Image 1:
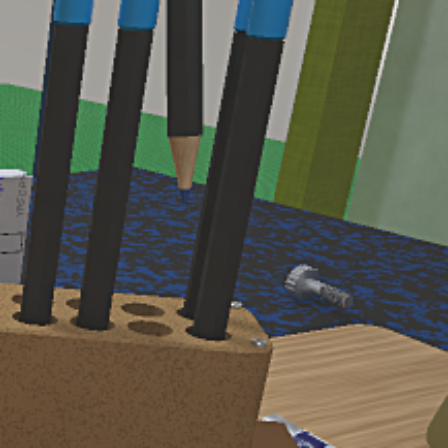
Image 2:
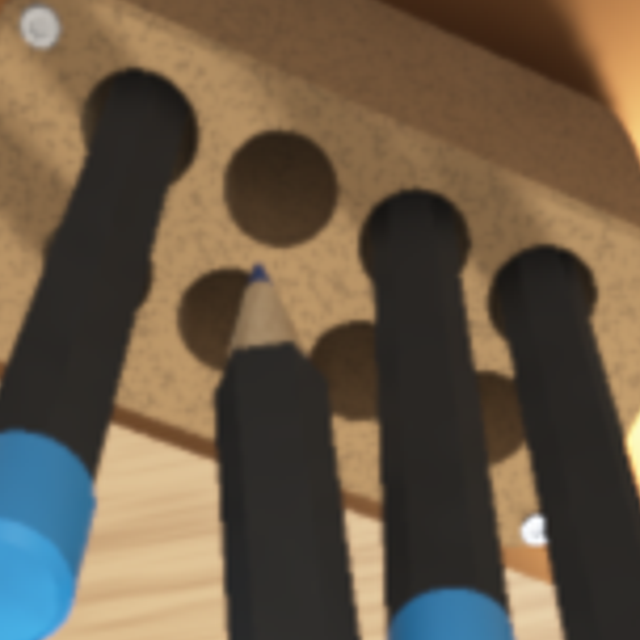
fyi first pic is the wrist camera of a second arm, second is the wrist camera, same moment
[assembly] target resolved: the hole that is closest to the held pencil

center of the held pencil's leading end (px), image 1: (185, 205)
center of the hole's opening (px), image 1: (150, 328)
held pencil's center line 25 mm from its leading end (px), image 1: (184, 114)
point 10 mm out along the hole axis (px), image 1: (155, 296)
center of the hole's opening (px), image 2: (280, 190)
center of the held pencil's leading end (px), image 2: (258, 267)
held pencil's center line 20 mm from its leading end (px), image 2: (270, 392)
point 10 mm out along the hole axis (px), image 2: (277, 220)
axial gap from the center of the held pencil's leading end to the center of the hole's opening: 39 mm
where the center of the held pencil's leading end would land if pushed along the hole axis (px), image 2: (272, 138)
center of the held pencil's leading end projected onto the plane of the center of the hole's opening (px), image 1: (162, 334)
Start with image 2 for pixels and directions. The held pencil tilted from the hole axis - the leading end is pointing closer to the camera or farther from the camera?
closer
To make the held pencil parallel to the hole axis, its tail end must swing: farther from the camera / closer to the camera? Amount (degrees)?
10° closer
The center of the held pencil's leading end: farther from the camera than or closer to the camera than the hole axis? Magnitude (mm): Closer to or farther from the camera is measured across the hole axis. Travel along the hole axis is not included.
6 mm closer
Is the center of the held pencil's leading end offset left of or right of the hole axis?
left
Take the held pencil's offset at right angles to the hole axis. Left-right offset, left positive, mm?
2 mm
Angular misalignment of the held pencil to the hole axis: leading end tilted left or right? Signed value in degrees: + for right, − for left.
-6
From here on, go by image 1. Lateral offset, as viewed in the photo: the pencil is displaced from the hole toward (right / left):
Right
